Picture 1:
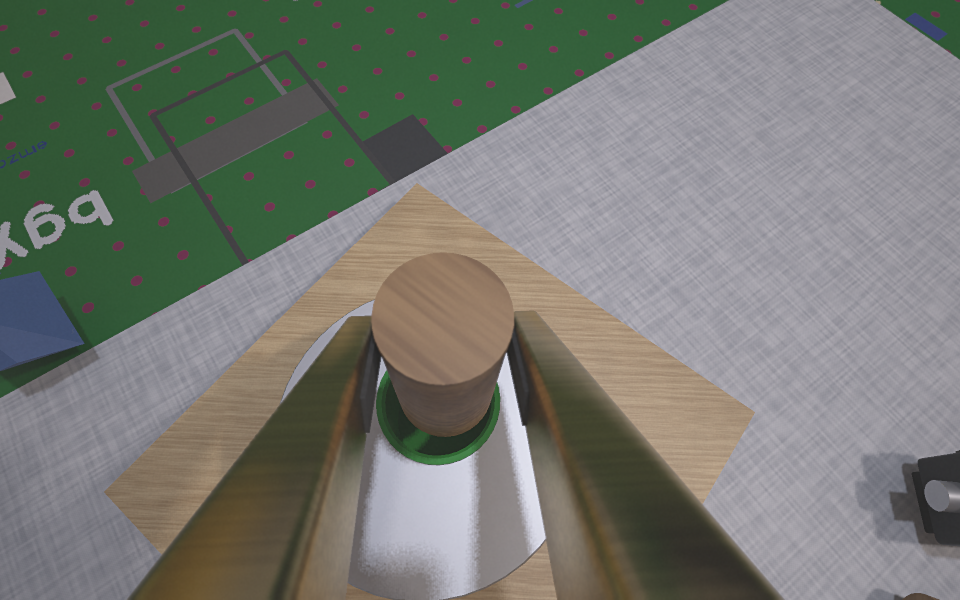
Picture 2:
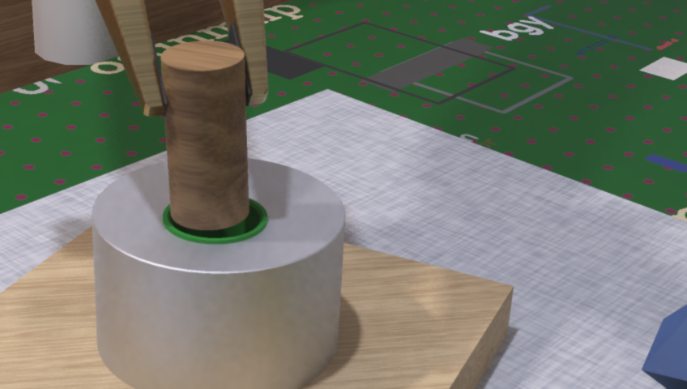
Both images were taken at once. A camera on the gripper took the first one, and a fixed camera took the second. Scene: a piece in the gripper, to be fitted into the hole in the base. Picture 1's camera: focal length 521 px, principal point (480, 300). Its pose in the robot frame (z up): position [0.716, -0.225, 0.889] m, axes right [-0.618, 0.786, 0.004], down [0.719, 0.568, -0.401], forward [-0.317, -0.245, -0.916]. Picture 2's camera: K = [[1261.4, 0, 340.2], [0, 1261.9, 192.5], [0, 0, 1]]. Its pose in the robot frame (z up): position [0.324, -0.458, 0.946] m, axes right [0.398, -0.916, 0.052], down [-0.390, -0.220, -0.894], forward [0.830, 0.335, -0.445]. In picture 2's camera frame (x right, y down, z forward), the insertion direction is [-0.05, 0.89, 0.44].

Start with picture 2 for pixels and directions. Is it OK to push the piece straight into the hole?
No. Swing the piece's back end 2.8 degrees to the right, pivoting on its bottom. Move the piece 1.9 mm to the right and 2.9 mm away from the viewer. Then push it straight in.
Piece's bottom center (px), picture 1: (445, 389)
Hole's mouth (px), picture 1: (438, 399)
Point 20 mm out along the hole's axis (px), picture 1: (433, 383)
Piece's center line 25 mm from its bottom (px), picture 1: (444, 366)
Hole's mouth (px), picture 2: (215, 215)
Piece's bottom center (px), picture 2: (210, 211)
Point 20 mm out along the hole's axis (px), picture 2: (215, 167)
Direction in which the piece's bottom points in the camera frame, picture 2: [-0.01, 0.89, 0.46]
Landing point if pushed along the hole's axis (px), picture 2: (210, 219)
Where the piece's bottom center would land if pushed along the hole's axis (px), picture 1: (446, 391)
